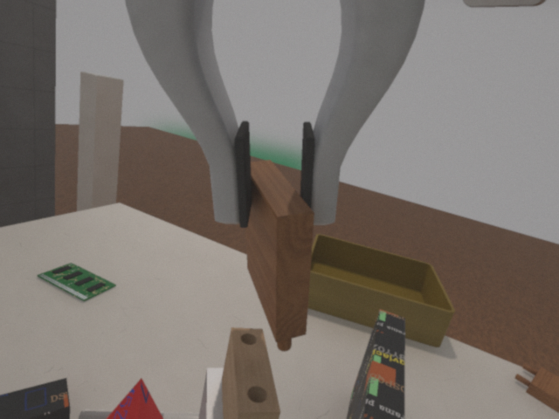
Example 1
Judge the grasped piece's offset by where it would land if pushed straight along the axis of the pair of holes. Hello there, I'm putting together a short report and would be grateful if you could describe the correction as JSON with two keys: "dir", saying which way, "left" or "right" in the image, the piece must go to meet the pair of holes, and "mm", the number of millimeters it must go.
{"dir": "left", "mm": 3.7}

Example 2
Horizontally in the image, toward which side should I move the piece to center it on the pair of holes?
The left.

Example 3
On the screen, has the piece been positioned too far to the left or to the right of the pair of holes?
It has been positioned too far to the right.

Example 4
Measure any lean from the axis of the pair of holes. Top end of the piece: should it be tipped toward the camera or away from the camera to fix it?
away

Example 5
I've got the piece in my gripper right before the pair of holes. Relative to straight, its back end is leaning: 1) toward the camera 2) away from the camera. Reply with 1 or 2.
1

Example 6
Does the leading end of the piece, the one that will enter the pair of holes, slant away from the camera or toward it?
away

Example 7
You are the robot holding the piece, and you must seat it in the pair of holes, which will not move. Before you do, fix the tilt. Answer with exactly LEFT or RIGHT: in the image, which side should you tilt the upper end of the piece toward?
RIGHT

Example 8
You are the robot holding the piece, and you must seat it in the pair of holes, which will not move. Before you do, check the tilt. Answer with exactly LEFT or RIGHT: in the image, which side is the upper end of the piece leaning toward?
LEFT

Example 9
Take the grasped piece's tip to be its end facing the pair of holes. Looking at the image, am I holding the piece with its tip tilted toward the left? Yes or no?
No

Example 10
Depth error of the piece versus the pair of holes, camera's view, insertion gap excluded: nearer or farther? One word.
farther

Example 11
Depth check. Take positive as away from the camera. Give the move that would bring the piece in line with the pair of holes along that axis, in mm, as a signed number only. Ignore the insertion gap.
-15.0

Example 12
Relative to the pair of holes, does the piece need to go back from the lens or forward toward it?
Forward toward the lens, 15.0 mm.

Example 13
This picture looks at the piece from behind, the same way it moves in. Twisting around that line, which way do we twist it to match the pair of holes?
Clockwise.

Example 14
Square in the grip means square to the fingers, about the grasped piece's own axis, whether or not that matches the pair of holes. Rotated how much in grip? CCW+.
+19°
